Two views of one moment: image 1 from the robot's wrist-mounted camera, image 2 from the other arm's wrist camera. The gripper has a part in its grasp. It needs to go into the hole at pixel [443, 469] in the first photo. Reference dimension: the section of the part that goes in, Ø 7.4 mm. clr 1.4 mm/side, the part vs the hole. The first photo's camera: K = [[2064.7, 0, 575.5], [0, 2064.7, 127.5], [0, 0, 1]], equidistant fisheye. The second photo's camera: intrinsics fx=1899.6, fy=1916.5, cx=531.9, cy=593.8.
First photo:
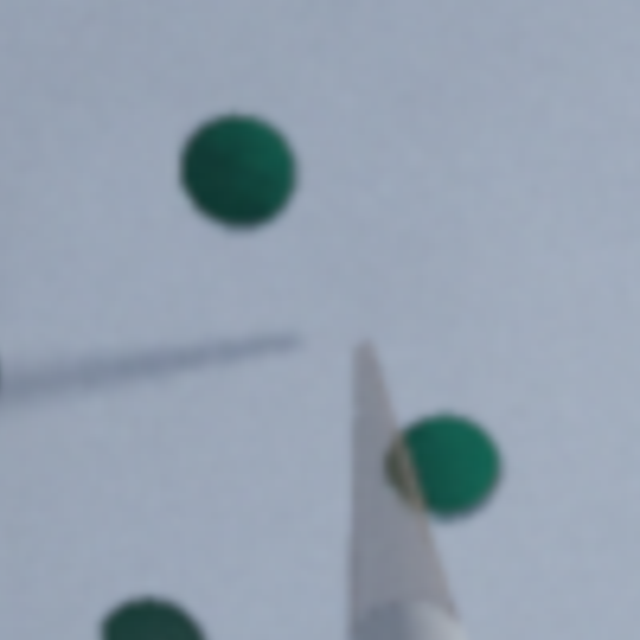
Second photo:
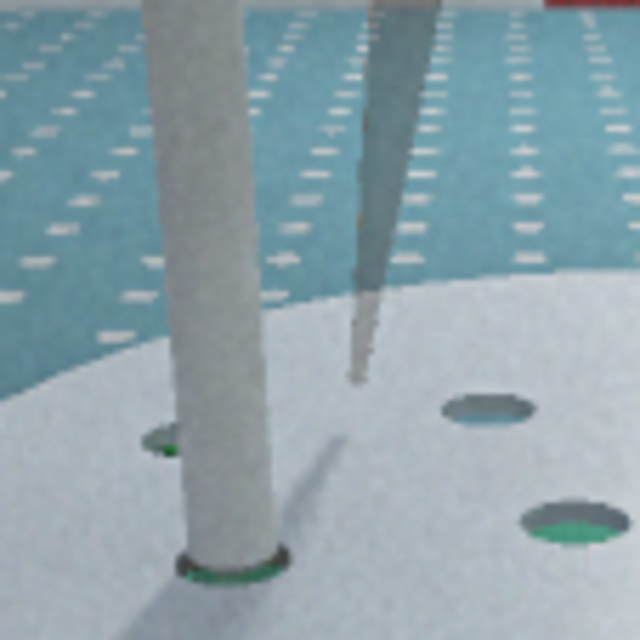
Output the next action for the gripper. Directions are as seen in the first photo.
Swing the part's back end 3° left and 9° closer to the camera, pivoting on its tip. Shift the part 6.2 mm right and 12.3 mm farther from the camera. Then guide it straight in.
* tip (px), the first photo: [364, 348]
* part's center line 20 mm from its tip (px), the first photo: [380, 468]
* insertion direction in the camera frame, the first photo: [-0.09, -0.20, 0.98]
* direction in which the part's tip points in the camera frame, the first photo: [-0.15, -0.34, 0.93]
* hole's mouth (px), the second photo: [488, 409]
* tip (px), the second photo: [356, 384]
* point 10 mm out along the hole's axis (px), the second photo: [487, 316]
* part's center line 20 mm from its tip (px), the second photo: [380, 191]
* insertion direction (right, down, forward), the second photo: [0.00, 0.90, 0.43]
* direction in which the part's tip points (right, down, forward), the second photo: [-0.16, 0.90, 0.41]
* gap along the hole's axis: 3.6 mm
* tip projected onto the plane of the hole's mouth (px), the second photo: [357, 418]
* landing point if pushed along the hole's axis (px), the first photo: [364, 335]

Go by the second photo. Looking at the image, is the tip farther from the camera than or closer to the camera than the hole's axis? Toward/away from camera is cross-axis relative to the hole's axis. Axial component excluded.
closer

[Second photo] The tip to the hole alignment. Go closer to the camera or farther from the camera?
farther
